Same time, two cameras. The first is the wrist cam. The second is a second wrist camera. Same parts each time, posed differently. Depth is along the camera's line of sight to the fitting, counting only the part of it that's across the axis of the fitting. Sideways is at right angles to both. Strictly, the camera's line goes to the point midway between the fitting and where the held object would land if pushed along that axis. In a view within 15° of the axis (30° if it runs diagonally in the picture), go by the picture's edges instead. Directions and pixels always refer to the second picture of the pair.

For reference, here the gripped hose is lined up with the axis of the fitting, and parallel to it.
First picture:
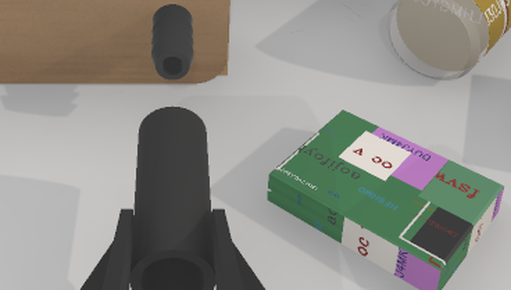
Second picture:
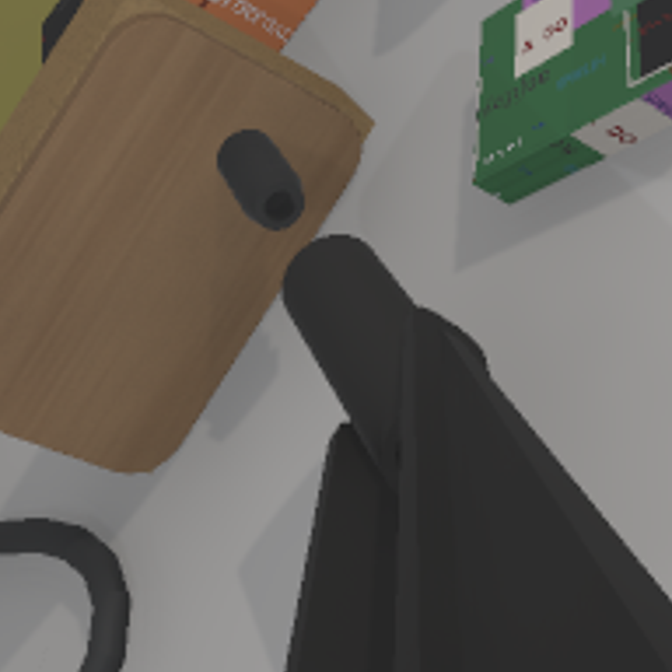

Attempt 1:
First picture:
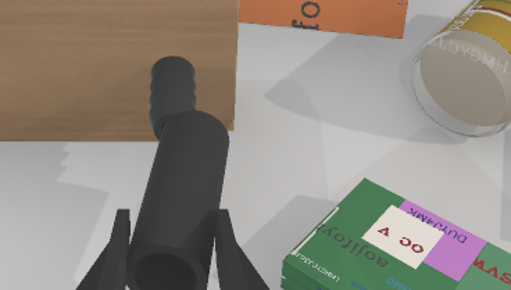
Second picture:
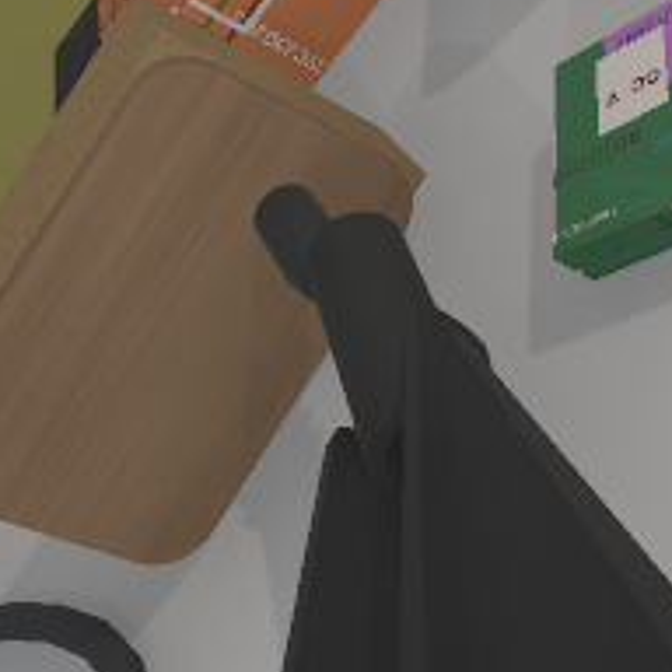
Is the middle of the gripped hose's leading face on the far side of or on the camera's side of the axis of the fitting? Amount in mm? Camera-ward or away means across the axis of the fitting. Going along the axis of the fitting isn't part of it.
camera's side, 1.1 mm
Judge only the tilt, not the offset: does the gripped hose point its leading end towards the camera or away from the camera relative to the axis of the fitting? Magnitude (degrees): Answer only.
towards, 2°
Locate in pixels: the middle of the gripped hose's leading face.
(355, 255)

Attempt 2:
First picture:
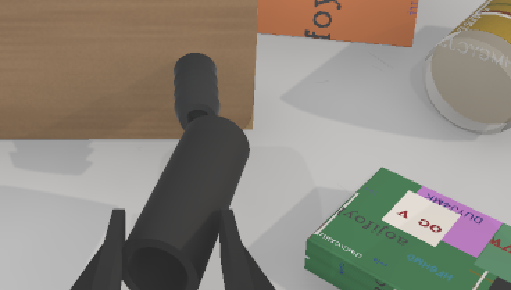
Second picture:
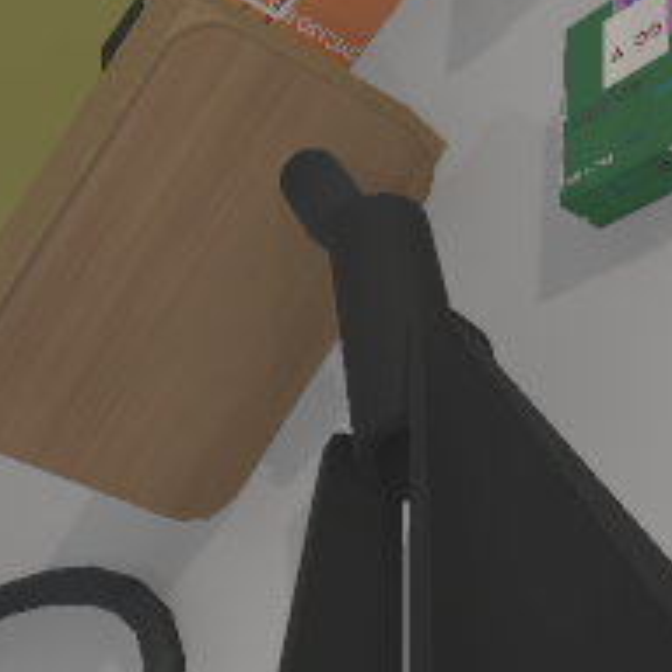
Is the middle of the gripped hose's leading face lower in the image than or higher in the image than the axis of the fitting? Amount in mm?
higher, 3.2 mm
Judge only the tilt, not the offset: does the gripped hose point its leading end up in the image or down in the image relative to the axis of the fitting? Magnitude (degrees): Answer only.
up, 14°
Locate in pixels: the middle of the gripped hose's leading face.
(379, 233)

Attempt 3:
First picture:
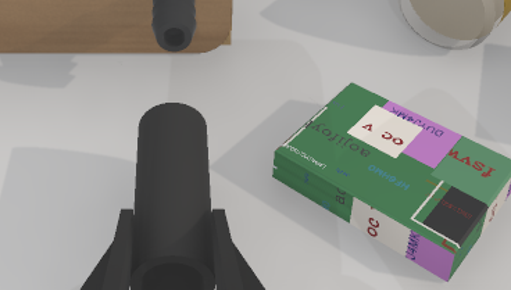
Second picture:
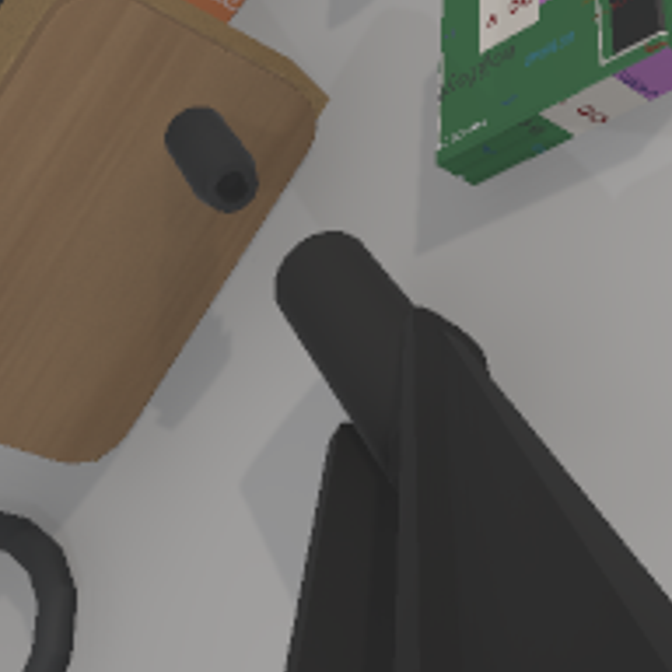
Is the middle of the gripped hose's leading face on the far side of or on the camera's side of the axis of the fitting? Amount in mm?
far side, 8.0 mm
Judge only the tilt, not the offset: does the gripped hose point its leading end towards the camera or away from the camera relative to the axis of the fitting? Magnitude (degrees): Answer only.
0°
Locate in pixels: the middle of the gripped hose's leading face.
(322, 277)
